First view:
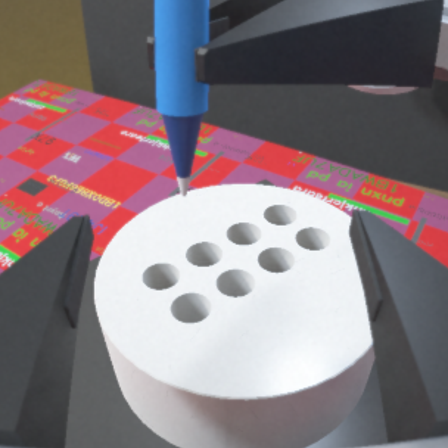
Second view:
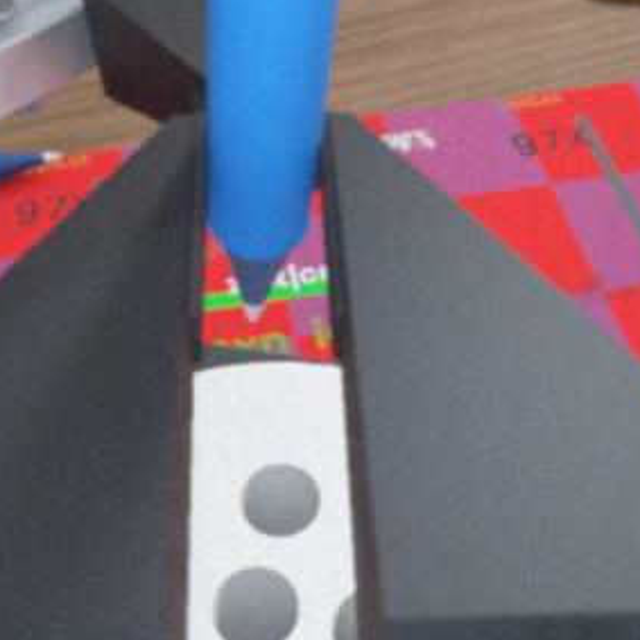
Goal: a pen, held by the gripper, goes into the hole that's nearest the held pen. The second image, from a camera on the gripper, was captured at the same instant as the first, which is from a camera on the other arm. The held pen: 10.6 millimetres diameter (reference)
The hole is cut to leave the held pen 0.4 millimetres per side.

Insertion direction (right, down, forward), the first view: [0.01, 0.79, 0.62]
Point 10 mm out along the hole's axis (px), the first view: (188, 282)
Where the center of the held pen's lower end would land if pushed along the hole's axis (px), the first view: (194, 312)

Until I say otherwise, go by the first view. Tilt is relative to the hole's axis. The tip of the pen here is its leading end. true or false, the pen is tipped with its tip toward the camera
true

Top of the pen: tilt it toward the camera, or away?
Toward
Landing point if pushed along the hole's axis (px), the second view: (267, 495)
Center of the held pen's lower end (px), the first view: (184, 195)

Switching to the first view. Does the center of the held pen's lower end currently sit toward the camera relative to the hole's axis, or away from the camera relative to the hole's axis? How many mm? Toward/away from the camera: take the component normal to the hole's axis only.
Toward, 1.7 mm

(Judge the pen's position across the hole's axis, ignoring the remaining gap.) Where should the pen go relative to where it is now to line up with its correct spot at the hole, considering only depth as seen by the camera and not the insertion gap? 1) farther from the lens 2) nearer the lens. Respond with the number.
1
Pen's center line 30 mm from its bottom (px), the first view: (182, 62)
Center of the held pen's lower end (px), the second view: (252, 317)
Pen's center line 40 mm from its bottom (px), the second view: (267, 86)

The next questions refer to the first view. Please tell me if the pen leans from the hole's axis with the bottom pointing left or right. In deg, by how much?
Left, 3°

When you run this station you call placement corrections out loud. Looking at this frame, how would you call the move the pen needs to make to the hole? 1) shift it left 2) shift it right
1

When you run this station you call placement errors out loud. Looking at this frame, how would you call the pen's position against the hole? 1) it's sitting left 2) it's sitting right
2
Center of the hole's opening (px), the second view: (280, 499)
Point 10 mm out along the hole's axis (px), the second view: (277, 459)
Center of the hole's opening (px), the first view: (191, 307)
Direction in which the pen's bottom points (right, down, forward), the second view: [-0.06, 0.65, 0.76]

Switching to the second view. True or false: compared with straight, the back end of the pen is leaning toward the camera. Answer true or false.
true
